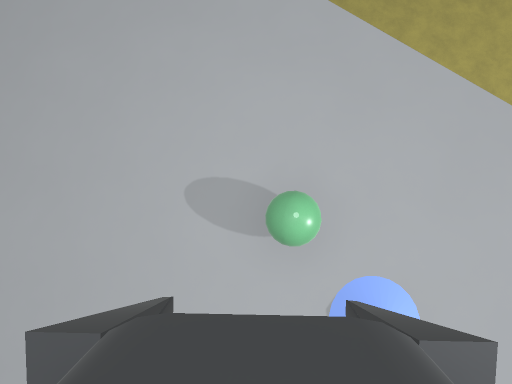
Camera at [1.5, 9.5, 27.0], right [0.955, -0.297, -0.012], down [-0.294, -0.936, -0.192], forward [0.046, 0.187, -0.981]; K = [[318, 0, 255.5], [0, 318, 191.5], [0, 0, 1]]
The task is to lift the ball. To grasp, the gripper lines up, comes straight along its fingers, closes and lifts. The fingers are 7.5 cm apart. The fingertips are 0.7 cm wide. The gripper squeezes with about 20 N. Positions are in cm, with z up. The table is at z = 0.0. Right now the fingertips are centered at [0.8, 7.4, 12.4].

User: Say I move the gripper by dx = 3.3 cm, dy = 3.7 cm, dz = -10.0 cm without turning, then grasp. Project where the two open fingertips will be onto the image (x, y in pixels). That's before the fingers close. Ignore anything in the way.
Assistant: [237, 222] and [335, 224]

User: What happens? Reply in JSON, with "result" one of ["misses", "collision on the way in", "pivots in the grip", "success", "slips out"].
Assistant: {"result": "success"}

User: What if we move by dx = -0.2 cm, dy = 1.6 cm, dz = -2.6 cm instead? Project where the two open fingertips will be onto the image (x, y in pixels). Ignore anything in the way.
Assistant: [175, 268] and [318, 270]

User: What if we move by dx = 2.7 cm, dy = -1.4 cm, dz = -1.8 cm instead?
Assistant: [244, 309] and [399, 312]
